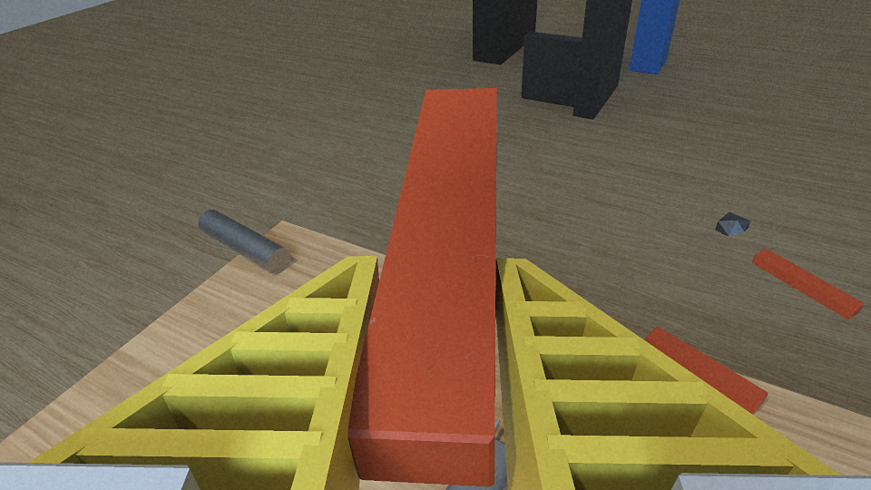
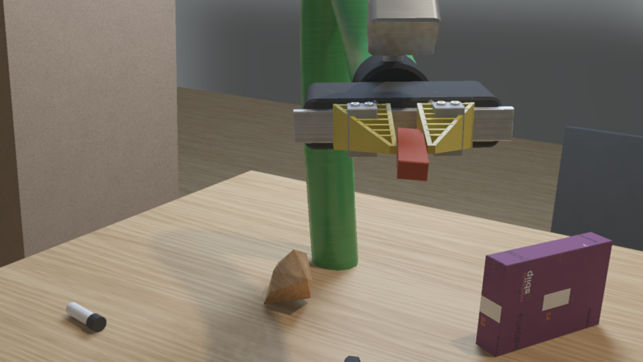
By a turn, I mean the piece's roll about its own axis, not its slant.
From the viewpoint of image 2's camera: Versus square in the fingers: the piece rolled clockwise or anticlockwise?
clockwise
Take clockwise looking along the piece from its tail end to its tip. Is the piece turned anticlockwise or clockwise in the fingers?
anticlockwise
